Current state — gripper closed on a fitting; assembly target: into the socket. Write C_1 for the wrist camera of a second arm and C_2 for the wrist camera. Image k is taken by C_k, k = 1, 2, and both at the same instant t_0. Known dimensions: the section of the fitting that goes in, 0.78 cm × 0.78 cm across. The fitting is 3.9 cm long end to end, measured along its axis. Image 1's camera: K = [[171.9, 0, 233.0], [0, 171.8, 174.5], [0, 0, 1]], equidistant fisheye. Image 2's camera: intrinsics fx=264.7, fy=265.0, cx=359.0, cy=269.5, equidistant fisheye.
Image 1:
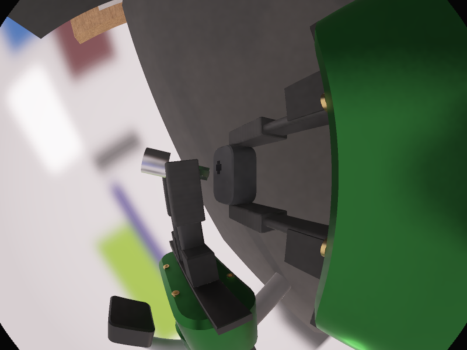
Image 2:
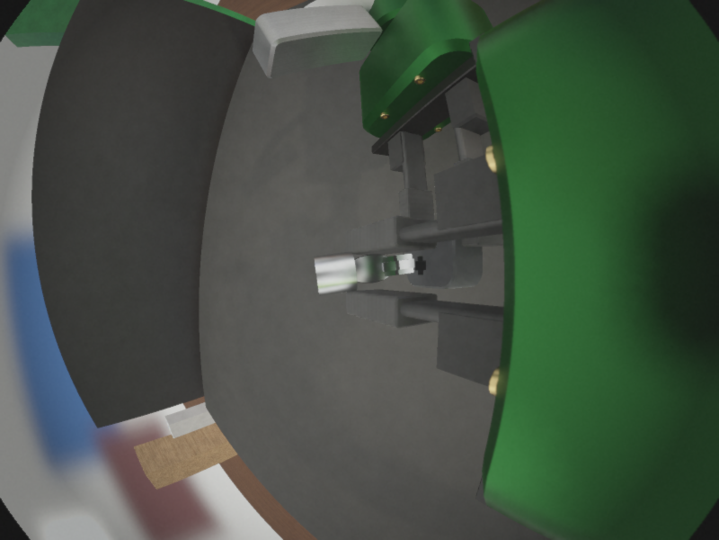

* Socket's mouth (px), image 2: (420,265)
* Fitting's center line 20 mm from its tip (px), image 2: (364,269)
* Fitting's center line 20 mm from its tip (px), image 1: (175,167)
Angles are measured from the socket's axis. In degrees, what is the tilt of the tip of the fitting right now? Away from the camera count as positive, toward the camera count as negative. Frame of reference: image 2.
-12°
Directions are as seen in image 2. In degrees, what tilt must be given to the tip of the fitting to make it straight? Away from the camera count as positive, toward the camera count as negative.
+12°
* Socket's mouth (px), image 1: (218,167)
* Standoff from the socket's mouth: 8 mm
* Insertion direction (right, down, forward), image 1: [0.87, 0.00, 0.49]
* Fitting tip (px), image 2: (411,262)
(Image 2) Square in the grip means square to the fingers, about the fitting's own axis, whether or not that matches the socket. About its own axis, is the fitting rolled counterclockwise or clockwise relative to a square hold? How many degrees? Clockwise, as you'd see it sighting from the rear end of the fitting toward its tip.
3 deg clockwise
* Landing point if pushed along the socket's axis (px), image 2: (426,263)
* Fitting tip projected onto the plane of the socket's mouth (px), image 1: (219,174)
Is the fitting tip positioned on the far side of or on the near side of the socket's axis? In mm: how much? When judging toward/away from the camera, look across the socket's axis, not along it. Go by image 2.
4 mm to the near side
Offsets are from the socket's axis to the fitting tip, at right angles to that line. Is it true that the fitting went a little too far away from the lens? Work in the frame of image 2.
No
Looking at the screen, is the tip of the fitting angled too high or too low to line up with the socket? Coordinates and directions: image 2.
Too high
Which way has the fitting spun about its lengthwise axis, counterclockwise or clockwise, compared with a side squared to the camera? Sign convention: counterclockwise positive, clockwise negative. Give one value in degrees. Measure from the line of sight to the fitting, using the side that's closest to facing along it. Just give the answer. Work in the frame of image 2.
-3
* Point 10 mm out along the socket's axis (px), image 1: (203,167)
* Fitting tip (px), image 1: (207,174)
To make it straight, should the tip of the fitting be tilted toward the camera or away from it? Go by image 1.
The tip should be tilted 8° away from the camera.
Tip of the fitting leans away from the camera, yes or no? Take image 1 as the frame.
No
